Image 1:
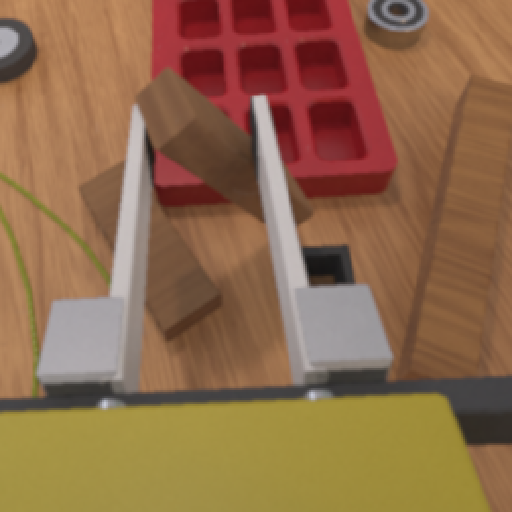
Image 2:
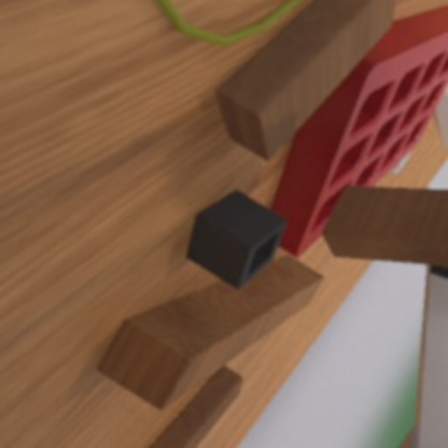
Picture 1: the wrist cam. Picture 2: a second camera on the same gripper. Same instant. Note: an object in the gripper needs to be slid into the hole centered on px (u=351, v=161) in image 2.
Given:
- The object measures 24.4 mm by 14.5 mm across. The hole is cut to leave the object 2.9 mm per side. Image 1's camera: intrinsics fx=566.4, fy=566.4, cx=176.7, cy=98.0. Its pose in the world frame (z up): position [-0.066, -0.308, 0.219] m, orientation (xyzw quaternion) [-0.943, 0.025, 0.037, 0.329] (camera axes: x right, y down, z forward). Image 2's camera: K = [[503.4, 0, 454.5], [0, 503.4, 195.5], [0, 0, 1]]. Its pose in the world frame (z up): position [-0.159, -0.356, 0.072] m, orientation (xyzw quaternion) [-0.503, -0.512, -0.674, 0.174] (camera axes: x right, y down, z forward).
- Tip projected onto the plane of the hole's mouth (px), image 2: (302, 196)
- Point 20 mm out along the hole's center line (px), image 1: (274, 103)
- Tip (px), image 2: (341, 220)
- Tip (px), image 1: (283, 199)

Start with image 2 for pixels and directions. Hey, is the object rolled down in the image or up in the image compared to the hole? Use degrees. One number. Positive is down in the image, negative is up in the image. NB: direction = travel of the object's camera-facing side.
20
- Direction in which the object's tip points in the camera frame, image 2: [-0.95, -0.04, 0.29]
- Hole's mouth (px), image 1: (272, 132)

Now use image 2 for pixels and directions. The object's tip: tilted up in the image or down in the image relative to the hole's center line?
Down

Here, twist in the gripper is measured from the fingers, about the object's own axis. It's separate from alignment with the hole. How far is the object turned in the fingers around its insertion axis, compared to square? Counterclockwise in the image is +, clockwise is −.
20°

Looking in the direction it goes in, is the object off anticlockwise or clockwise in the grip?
anticlockwise

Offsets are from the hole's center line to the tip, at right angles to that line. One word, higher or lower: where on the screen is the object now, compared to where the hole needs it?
lower

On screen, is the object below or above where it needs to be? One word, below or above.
below

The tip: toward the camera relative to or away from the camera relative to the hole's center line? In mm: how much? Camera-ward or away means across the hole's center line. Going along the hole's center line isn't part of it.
34.3 mm toward
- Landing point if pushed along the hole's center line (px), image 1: (280, 220)

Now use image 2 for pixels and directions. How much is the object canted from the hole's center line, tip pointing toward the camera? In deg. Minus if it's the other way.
-20

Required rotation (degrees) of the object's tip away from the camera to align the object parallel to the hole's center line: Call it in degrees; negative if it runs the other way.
-20
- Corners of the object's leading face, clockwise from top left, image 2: (347, 183), (359, 210), (334, 259), (320, 232)
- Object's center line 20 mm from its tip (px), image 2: (391, 223)
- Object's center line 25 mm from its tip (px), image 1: (246, 171)
